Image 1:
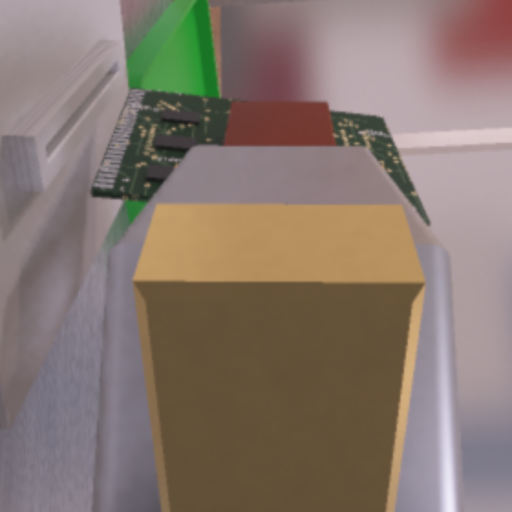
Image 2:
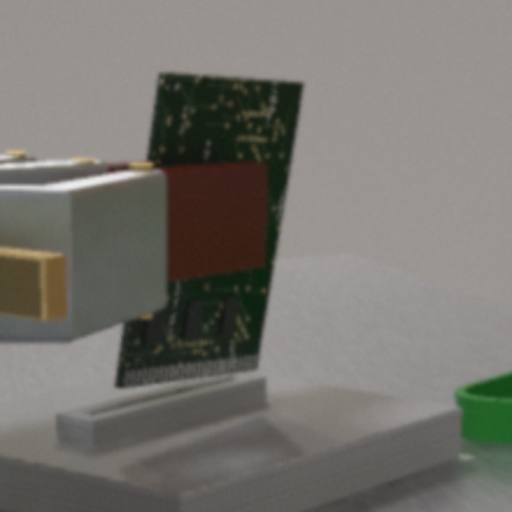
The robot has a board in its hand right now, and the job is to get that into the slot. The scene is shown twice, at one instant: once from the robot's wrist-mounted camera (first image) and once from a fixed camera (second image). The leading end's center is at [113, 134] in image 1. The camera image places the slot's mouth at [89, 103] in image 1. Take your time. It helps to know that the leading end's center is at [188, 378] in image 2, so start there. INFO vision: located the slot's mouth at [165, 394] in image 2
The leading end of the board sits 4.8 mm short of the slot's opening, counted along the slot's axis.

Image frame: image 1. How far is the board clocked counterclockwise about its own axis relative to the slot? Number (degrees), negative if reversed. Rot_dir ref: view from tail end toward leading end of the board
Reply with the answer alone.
2
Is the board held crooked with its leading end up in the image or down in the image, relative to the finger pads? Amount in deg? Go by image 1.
up, 8°
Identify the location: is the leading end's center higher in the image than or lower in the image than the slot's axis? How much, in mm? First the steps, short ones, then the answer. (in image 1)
Leading end at [113, 134], slot at [89, 103]
Gap along the axis ≈ 4.8 mm
Pushed straight in, it lands at [92, 133]
Its miss has a component of 30.4 px down in the image
Scale that way ≈ 4.38 px/mm
Offset = 30.4 / 4.38 = 6.9 mm
Answer: lower, 6.9 mm
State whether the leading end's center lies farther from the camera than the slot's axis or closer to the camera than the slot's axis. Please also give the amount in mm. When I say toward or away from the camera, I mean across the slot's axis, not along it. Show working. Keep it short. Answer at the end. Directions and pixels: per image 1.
Image 1: leading end at [113, 134], slot at [89, 103]
Image 2: leading end at [188, 378], slot at [165, 394]
Let g be the gap along the axis, d the offset away from image 1's camera, and s the offset downward in image 1
s ≈ 6.9 mm
In image 1 it looks 5.4 mm out along the axis: 0.95 g + 0.31 d - 0.01 s = 5.4
In image 2 it looks 5.5 mm across the axis (right is positive): 0.9 d + 0.43 s = 5.5
Solving: g = 4.8 mm, d = 2.8 mm
Answer: farther, 2.8 mm
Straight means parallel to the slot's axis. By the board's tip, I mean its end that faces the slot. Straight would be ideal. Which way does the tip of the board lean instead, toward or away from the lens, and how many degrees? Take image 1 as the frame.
Toward the lens, 8°
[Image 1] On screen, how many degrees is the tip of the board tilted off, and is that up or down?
5°, up
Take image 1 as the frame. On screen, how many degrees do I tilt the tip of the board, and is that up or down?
5°, down
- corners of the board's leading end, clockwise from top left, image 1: [130, 88], [130, 94], [90, 195], [90, 188]
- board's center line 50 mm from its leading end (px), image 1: [326, 156]
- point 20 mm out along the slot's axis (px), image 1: [177, 104]
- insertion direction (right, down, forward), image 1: [-1.00, -0.02, 0.03]
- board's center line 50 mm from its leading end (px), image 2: [222, 163]
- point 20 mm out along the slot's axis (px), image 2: [164, 310]
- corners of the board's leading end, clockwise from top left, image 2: [115, 387], [250, 369], [255, 370], [121, 389]
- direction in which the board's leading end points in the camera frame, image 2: [-0.17, 0.93, 0.32]
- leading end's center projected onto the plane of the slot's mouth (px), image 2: [189, 398]
